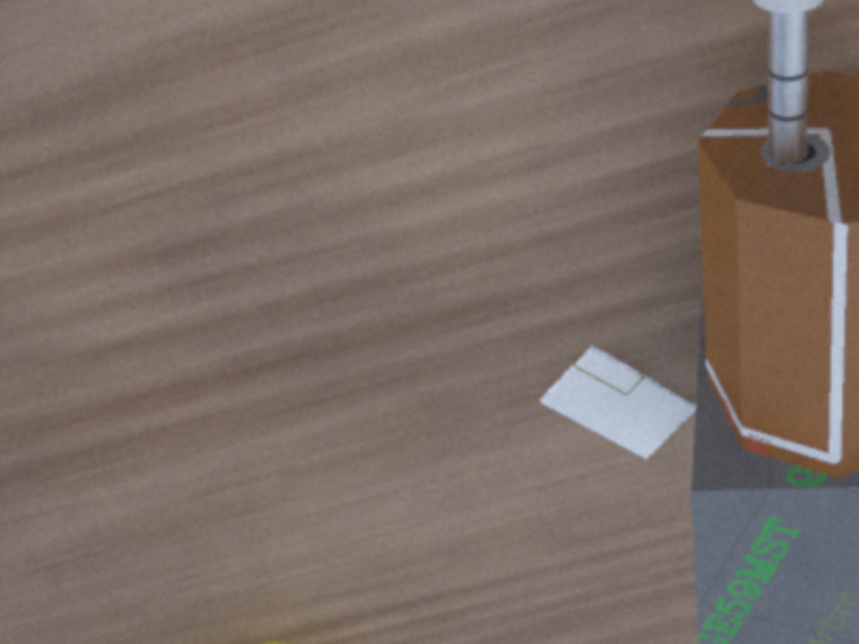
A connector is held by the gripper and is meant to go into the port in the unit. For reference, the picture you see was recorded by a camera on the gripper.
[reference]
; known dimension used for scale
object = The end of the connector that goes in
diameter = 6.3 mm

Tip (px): [788, 157]
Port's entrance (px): [795, 151]
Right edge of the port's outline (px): [816, 151]
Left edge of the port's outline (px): [774, 151]
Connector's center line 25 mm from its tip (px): [788, 25]
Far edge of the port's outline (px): [795, 140]
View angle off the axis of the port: 55.8°
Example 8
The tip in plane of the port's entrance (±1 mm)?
Yes
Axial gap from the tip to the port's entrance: 0.2 mm
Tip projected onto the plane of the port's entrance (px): [788, 158]
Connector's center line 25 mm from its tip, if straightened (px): [788, 26]
